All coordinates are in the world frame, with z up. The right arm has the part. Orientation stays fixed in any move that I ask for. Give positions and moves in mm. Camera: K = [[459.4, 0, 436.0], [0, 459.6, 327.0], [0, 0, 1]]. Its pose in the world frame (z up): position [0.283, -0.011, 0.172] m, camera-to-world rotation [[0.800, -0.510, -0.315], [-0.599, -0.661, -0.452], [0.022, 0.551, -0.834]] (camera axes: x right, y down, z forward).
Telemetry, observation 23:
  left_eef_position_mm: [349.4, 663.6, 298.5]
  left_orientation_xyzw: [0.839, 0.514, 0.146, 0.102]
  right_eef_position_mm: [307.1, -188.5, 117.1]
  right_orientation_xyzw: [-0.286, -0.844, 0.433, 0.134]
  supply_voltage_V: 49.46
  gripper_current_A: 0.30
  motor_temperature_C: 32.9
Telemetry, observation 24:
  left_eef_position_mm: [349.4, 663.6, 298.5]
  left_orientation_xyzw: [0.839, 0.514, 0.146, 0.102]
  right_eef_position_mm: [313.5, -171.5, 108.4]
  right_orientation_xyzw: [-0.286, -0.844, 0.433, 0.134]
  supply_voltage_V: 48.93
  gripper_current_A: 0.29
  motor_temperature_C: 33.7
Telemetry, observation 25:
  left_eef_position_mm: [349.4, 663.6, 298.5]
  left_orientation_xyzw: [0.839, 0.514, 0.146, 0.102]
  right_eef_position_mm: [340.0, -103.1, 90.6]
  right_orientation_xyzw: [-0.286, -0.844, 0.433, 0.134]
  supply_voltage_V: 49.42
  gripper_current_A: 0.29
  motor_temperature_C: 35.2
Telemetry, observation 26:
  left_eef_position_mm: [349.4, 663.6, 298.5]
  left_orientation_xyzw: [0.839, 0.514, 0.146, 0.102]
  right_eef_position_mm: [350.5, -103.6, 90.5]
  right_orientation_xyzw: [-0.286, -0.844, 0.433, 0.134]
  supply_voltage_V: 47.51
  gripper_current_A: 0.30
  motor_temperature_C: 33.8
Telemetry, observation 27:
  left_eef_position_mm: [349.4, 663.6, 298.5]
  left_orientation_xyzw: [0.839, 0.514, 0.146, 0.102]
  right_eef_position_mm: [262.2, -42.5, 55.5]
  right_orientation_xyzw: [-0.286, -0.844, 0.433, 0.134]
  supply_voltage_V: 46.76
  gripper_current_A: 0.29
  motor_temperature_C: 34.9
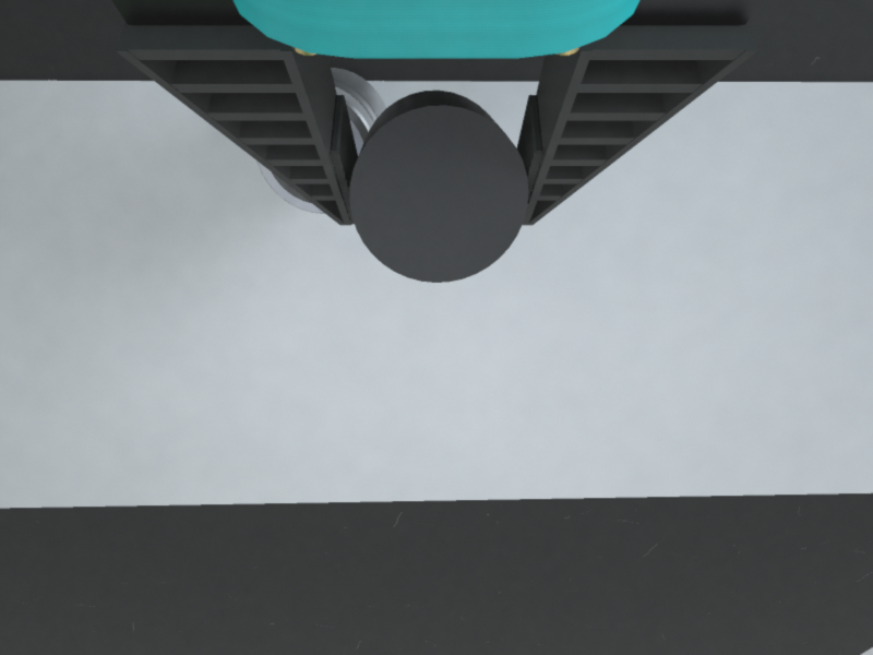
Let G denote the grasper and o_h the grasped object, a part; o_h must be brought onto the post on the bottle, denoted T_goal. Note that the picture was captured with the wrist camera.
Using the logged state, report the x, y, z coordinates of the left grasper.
[349.4, 663.6, 298.5]
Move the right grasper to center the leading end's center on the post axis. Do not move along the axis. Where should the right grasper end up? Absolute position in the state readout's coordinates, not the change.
[237.2, -21.1, 55.5]
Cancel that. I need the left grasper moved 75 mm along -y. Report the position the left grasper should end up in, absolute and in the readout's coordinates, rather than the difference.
[349.4, 588.6, 298.5]
